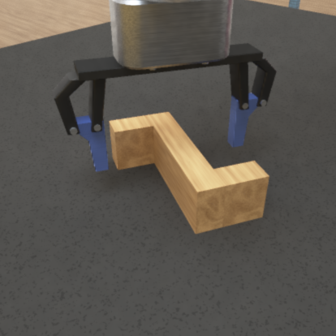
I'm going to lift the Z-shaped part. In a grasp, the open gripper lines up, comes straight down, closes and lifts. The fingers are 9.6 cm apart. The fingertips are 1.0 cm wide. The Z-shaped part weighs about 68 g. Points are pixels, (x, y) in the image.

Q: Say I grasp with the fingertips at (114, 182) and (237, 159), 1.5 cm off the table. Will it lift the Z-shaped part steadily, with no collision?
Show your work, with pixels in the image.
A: Way in: clear.
The fingers overlap it by 2.0 cm from their tips.
Width at the pads: 1.8 cm
Once gripped, the pads press on it head-on.
Weight: about 68 g
Center of mass: (180, 165), 0.1 cm horizontally from the middle of where it's gripped
The pads can hold that.
Answer: Yes.
